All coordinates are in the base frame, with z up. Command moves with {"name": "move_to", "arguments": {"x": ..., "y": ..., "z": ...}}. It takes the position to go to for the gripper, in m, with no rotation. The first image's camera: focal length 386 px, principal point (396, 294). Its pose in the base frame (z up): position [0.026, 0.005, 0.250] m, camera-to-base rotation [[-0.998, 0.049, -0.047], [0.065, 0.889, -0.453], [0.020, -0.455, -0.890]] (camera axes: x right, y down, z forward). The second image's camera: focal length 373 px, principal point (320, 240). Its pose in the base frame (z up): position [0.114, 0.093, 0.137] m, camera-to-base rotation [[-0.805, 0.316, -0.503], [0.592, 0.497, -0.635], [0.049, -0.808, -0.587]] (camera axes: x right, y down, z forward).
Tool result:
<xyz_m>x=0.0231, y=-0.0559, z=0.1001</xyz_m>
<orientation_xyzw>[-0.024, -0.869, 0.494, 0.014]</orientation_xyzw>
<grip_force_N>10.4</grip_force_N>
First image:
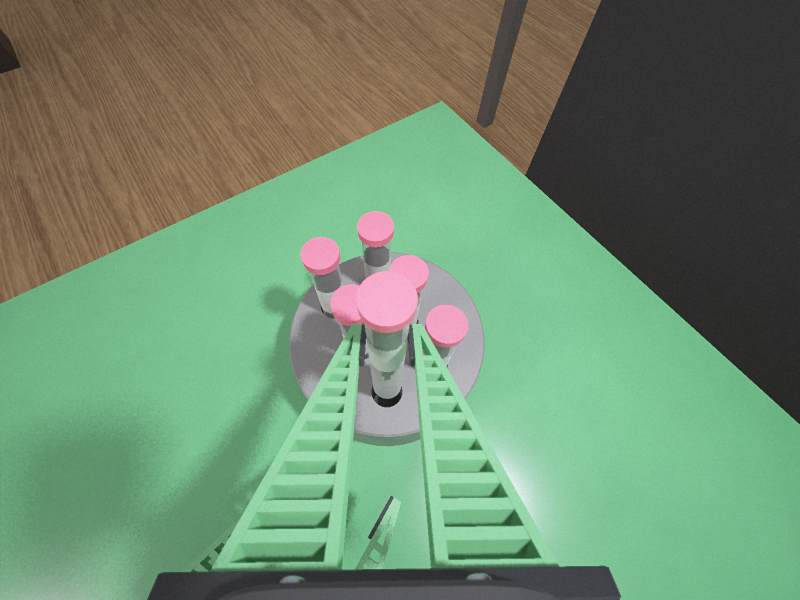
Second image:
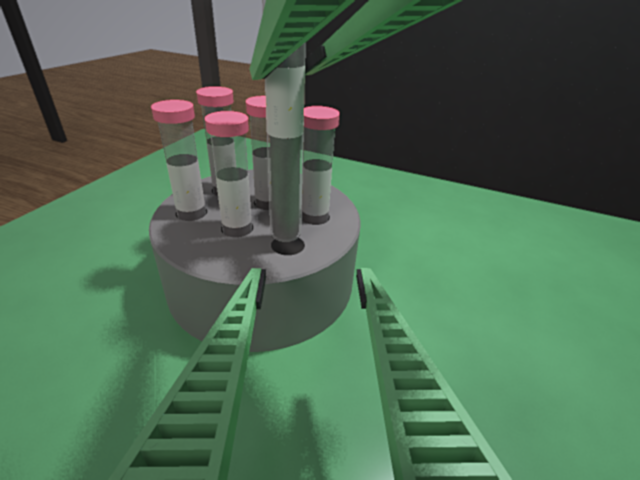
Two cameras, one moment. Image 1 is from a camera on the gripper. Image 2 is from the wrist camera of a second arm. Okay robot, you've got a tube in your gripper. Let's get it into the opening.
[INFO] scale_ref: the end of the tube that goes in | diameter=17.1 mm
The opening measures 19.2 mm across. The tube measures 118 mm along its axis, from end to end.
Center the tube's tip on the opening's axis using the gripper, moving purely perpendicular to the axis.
{"name": "move_to", "arguments": {"x": 0.0234, "y": -0.0532, "z": 0.1001}}
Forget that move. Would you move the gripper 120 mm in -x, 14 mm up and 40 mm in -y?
{"name": "move_to", "arguments": {"x": -0.0969, "y": -0.0959, "z": 0.1141}}
